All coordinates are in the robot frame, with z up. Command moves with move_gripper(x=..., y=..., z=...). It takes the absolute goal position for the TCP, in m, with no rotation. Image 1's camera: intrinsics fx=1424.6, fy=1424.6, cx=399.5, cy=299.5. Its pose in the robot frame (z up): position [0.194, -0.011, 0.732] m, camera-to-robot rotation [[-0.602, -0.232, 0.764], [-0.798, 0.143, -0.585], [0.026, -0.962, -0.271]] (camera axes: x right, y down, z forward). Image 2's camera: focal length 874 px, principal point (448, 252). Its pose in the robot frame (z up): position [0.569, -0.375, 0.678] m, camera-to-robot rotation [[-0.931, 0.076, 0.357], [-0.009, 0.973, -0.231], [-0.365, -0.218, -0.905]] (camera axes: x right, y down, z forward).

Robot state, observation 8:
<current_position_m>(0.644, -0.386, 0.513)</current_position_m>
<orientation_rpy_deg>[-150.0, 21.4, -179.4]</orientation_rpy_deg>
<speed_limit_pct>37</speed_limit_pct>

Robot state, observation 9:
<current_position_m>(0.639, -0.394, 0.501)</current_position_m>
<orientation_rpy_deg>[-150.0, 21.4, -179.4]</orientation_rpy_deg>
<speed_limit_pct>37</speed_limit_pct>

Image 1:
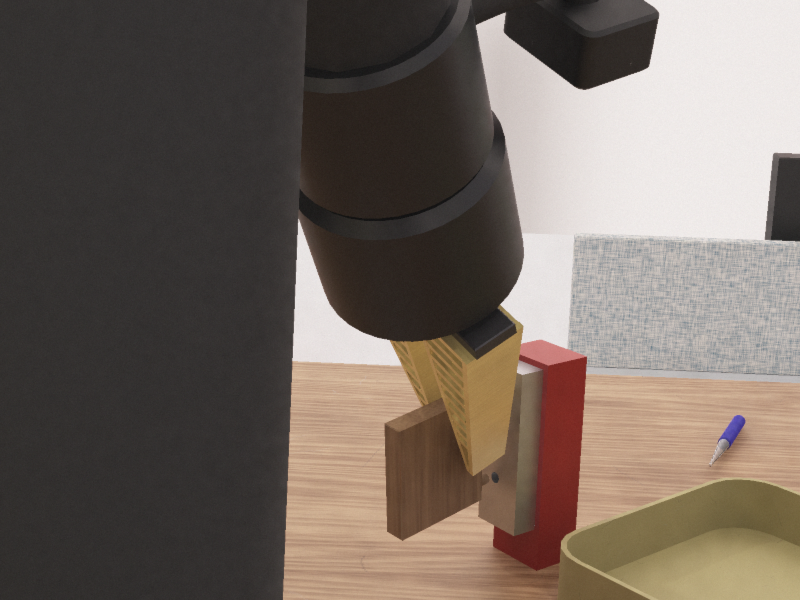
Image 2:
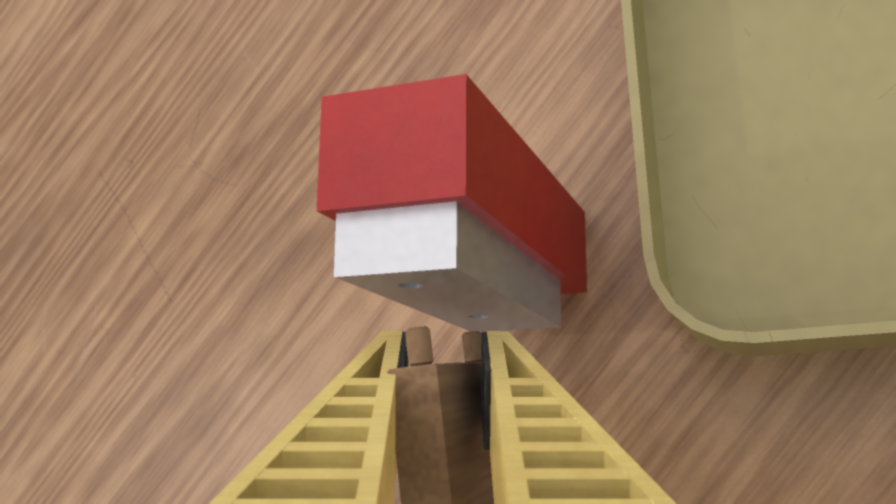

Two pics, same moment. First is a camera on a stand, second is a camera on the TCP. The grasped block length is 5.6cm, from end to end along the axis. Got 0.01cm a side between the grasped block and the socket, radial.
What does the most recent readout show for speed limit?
37%
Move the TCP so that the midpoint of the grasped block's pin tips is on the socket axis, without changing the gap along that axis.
move_gripper(x=0.639, y=-0.394, z=0.501)
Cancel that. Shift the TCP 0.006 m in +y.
move_gripper(x=0.639, y=-0.388, z=0.501)
